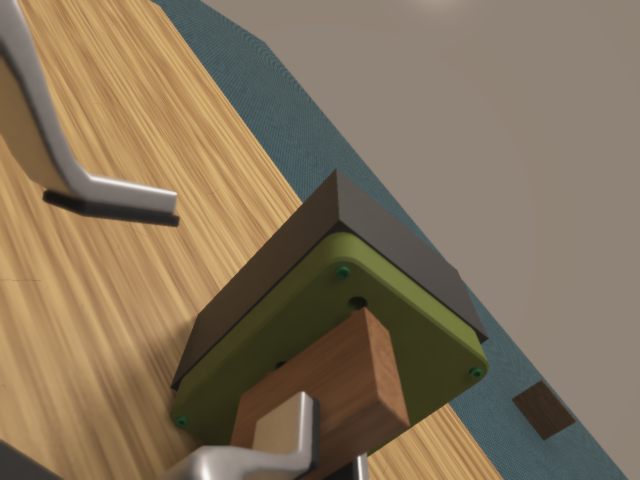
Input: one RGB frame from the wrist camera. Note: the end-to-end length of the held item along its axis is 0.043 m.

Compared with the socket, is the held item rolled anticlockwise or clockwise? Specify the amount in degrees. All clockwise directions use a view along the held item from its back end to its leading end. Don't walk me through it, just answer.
8° clockwise
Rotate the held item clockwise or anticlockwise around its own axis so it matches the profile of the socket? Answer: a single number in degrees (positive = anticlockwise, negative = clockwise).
8
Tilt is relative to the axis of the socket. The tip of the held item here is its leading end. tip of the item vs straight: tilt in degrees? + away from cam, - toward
+6°
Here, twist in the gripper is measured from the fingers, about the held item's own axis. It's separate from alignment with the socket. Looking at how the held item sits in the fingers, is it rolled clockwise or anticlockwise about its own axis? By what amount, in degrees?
0°
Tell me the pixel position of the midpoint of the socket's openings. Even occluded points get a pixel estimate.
(319, 337)
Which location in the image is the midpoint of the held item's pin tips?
(312, 348)
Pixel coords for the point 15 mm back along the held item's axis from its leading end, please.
(311, 381)
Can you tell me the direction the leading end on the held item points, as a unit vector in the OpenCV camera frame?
[0.00, -0.41, 0.91]
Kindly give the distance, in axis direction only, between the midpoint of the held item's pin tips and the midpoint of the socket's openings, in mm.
2.5
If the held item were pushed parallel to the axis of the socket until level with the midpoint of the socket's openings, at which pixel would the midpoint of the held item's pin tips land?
(312, 342)
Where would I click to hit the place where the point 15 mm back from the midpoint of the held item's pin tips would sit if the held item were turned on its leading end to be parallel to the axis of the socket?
(311, 384)
